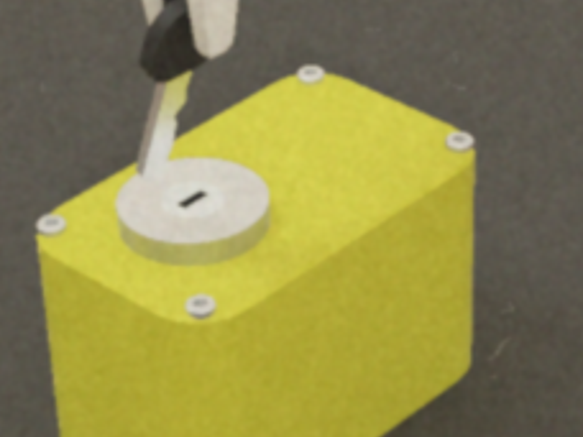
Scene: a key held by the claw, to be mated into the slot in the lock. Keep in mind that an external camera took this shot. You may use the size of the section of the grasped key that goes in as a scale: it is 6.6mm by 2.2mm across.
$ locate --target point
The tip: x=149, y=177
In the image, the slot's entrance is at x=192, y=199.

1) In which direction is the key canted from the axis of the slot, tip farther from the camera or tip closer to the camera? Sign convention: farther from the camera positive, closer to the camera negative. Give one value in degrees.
16

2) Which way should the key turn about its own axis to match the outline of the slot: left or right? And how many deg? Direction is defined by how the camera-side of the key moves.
Can't tell exactly from this view: probably between 7° left and 25° right. I'd look again from closer, or from another side.

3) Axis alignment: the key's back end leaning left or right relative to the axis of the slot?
right

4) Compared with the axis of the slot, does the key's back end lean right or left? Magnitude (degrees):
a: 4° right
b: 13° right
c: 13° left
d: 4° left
b

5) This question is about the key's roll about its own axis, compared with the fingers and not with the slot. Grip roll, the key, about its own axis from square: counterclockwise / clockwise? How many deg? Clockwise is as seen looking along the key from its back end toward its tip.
Can't tell exactly from this view: somewhere between 16° clockwise and 16° counterclockwise. A closer look or another angle would help.

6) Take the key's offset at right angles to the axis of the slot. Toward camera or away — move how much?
7.8 mm away from the camera.

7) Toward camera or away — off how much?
7.8 mm toward the camera.

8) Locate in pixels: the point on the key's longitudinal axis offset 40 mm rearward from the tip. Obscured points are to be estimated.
x=188, y=28

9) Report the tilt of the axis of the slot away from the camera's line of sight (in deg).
57°

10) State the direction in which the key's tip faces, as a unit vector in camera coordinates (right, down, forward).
[-0.21, 0.60, 0.77]

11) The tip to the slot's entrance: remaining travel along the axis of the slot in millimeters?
10.8 mm

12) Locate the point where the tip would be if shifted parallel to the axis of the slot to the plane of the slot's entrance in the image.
x=152, y=224
